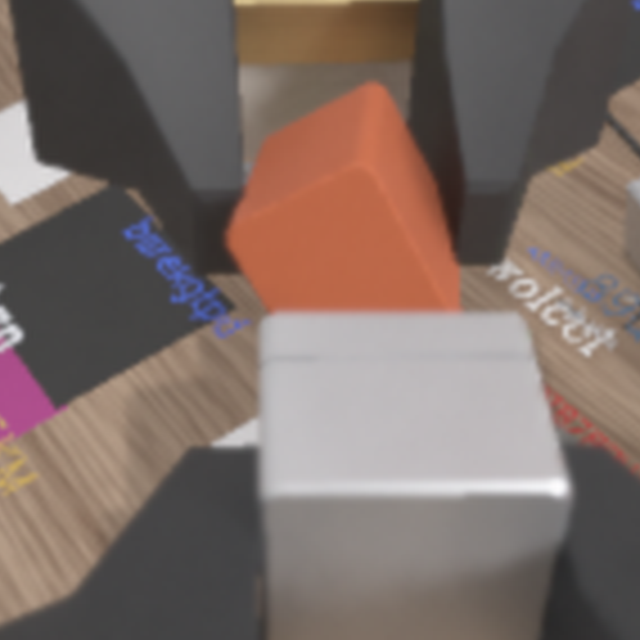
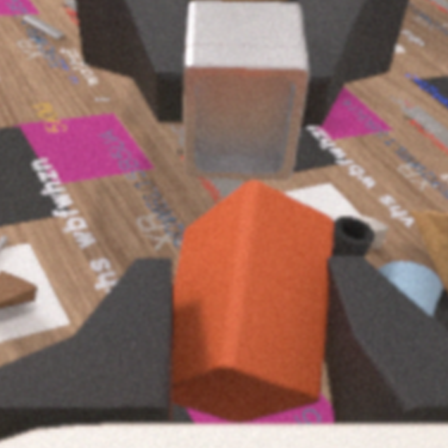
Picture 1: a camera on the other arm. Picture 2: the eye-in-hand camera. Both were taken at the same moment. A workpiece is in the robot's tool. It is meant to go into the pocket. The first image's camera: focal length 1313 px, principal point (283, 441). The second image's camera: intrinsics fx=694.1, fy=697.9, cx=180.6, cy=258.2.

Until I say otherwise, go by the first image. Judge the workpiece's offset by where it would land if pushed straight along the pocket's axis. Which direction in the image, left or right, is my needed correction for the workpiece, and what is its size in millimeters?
Right, 2.5 mm
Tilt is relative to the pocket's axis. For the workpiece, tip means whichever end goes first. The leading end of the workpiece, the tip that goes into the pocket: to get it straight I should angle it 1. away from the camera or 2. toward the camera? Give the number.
1
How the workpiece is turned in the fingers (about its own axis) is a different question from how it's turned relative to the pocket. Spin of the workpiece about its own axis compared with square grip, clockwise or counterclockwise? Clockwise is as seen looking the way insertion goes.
clockwise
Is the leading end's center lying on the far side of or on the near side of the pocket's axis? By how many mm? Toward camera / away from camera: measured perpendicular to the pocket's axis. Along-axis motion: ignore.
far side, 0.6 mm
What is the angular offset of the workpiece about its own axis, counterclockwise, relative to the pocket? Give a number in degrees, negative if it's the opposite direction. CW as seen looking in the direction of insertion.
-30
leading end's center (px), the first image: (345, 289)
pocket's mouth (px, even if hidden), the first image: (383, 438)
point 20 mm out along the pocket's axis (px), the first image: (370, 321)
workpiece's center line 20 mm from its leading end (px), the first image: (354, 228)
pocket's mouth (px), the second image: (241, 127)
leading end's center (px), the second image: (255, 225)
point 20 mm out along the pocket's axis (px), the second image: (243, 193)
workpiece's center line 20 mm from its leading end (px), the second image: (243, 320)
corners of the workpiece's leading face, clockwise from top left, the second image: (180, 231), (251, 176), (339, 218), (259, 265)
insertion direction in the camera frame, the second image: [0.04, -0.77, 0.63]
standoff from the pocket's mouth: 27.5 mm
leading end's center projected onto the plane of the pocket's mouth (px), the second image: (252, 131)
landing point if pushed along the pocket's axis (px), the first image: (360, 445)
